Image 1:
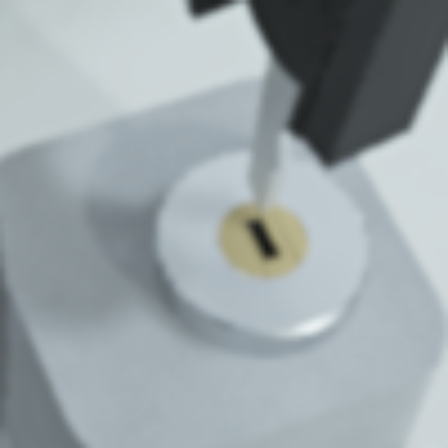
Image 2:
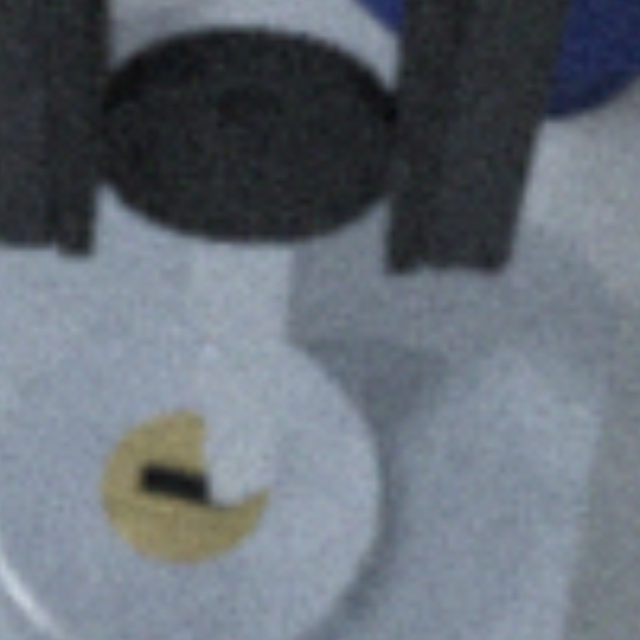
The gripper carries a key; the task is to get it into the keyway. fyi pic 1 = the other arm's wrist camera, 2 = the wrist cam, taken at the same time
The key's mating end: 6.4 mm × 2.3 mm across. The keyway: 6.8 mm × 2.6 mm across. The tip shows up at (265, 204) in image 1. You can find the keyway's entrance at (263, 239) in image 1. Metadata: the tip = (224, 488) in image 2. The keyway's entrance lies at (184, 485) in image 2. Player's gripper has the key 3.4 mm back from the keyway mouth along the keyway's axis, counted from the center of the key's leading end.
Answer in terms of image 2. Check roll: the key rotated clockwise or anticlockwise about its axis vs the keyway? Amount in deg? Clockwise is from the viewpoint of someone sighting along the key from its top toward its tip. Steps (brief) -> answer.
Across its tip, its midline runs from (210, 488) to (237, 489)
Matched to the keyway, that would run from (211, 486) to (237, 491)
So it's rolled about 11° anticlockwise
Answer: Anticlockwise, 11°
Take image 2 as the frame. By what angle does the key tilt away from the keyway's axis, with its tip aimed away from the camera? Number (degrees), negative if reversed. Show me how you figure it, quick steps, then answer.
If it were straight, the key would be seen about 29° from end-on
It's seen about 30° from end-on
Its top leans 30 - 29 = 1° further from the camera, so its tip points nearer to the camera
Answer: -1
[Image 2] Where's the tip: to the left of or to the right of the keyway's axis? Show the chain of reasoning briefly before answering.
Tip at (224, 488), keyway at (184, 485)
Gap along the axis ≈ 3.4 mm
Pushed straight in, it lands at (222, 512)
Its miss has a component of 39.1 px to the right
Scale that way ≈ 13.7 px/mm
Offset = 39.1 / 13.7 = 2.9 mm
Answer: Right
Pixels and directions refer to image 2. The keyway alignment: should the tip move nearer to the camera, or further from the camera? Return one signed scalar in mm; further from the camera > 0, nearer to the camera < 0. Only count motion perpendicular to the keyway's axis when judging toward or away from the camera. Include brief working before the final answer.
Image 2: tip at (224, 488), keyway at (184, 485)
Image 1: tip at (265, 204), keyway at (263, 239)
Let g be the gap along the axis, d the offset away from image 2's camera, and s the offset to the right in image 2
s ≈ 2.9 mm
In image 2 it looks -0.2 mm out along the axis: 0.48 g + 0.88 d - 0.01 s = -0.2
In image 1 it looks 4.7 mm out along the axis: 0.53 g - 0.63 d + 0.56 s = 4.7
Solving: g = 3.4 mm, d = -2.0 mm
Answer: 2.0
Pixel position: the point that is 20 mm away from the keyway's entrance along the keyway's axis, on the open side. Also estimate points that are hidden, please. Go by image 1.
(281, 158)
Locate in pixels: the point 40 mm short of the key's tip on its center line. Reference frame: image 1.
(298, 30)
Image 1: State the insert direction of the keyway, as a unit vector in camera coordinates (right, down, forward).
[0.02, 0.61, 0.79]
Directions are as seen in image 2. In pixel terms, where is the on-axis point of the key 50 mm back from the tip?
(253, 63)
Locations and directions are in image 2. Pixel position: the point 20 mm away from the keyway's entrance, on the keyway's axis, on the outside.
(190, 342)
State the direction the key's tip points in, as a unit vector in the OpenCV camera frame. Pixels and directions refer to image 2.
[-0.11, 0.69, 0.71]
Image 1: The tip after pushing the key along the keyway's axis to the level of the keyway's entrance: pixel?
(262, 217)
